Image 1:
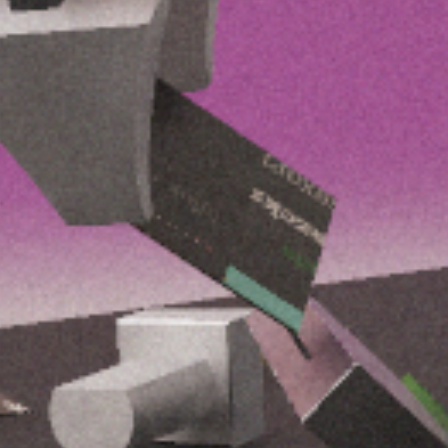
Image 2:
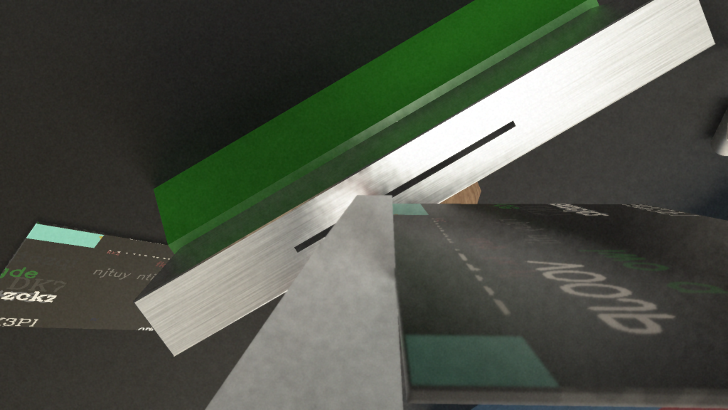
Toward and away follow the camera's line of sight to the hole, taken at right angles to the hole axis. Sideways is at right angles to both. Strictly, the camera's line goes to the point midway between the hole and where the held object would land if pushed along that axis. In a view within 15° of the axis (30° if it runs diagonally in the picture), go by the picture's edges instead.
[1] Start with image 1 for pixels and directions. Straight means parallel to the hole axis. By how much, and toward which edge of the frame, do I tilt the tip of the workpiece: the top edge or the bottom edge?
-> 9° toward the bottom edge

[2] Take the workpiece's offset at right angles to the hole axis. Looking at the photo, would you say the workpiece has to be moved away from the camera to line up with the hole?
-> No

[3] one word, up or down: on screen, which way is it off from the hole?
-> up

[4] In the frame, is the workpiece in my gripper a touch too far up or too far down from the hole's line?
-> up

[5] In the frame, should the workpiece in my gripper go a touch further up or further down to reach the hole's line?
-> down
